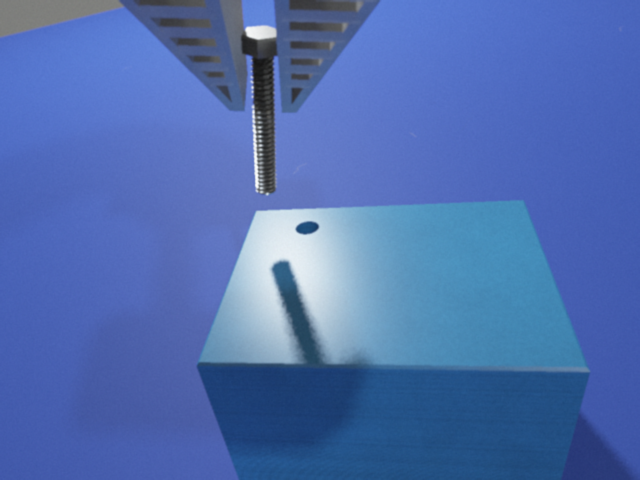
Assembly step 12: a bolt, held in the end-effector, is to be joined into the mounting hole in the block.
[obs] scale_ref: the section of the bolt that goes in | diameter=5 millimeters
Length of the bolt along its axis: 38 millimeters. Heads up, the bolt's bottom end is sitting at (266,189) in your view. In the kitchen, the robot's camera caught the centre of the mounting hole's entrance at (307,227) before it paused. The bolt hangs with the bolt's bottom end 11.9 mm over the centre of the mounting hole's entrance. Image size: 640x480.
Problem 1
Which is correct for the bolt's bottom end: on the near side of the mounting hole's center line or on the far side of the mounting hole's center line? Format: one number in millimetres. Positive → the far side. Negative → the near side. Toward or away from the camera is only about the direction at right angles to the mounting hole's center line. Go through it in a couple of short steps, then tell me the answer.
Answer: Tip at (266,189), mounting hole at (307,227)
Gap along the axis ≈ 11.9 mm
Pushed straight in, it lands at (274,230)
Its miss has a component of 3.5 px to the far side
Scale that way ≈ 2.15 px/mm
Offset = 3.5 / 2.15 = 1.6 mm
Answer: 1.6
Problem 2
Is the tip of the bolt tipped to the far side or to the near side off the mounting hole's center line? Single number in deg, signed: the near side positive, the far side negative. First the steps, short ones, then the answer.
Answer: If it were straight, the bolt would be seen about 61° from end-on
It's seen about 55° from end-on
Its tail end leans 61 - 55 = 6° to the near side, so its tip points to the far side
Answer: -6
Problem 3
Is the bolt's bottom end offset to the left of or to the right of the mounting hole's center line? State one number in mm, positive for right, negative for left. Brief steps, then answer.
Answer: Tip at (266,189), mounting hole at (307,227)
Gap along the axis ≈ 11.9 mm
Pushed straight in, it lands at (274,230)
Its miss has a component of 32.6 px left
Scale that way ≈ 3.9 px/mm
Offset = 32.6 / 3.9 = 8.4 mm
Answer: -8.4
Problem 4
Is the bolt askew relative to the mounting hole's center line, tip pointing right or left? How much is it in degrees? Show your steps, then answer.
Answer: Tip at (266,189)
30 mm back along its center line: (262,70)
If it were straight, that would be at (241,67)
The difference has a component of 20.5 px right
At about 4.79 px/mm, that's 20.5 / 4.79 = 4.3 mm
Its tail end leans asin(4.3 / 30) = 8° that way, so its tip points left
Answer: left, 8°
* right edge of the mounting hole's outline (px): (319,225)
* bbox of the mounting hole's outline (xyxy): [295, 221, 319, 234]
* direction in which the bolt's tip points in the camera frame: [-0.03, 0.76, 0.65]
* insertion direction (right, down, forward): [0.13, 0.81, 0.57]
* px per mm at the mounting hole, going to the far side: 2.2
